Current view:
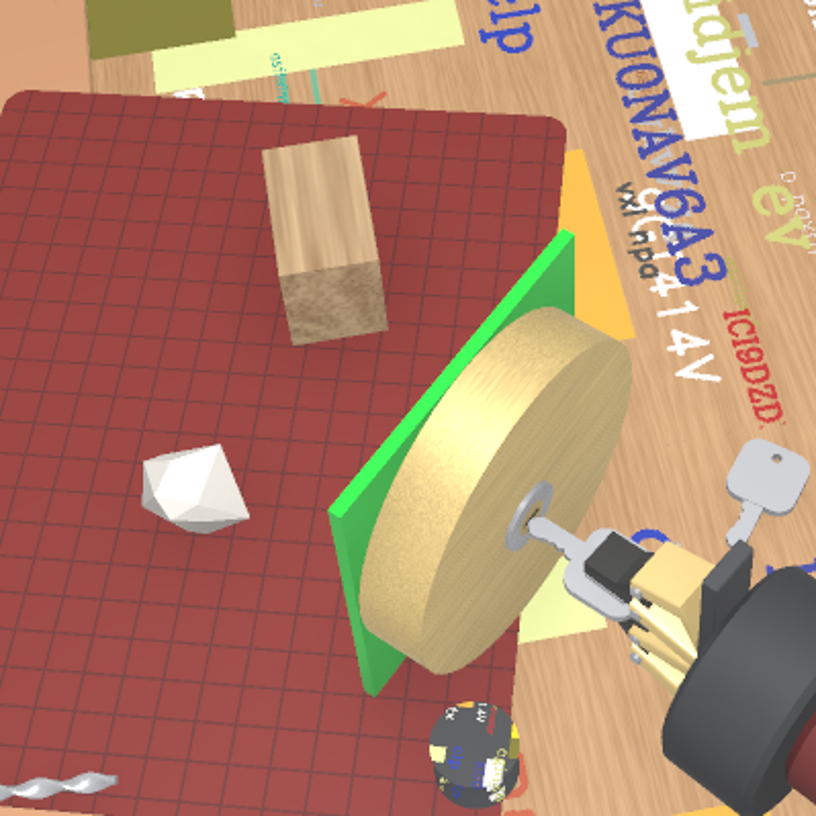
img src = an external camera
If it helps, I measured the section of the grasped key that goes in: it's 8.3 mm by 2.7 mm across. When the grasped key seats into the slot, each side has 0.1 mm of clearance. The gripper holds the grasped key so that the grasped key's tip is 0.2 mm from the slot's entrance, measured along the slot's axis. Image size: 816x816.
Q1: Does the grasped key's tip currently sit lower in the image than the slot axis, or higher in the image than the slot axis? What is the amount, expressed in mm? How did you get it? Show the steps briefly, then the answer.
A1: Leading end at [529, 522], slot at [531, 517]
Gap along the axis ≈ 0.2 mm
Pushed straight in, it lands at [529, 522]
Its miss has a component of 5.5 px down in the image
Scale that way ≈ 2.88 px/mm
Offset = 5.5 / 2.88 = 1.9 mm
=> Lower, 1.9 mm
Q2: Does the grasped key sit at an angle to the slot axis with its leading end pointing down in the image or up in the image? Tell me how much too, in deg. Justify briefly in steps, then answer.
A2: Leading end at [529, 522]
20 mm back along its center line: [577, 552]
If it were straight, that would be at [577, 551]
The difference has a component of 1.3 px down in the image
At about 2.91 px/mm, that's 1.3 / 2.91 = 0.4 mm
Its back end leans asin(0.4 / 20) = 1° that way, so its leading end points up in the image
=> Up, 1°
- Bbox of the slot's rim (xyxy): [524, 506, 538, 528]
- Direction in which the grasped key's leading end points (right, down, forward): [-0.81, -0.45, 0.38]
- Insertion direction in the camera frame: [-0.82, -0.43, 0.39]
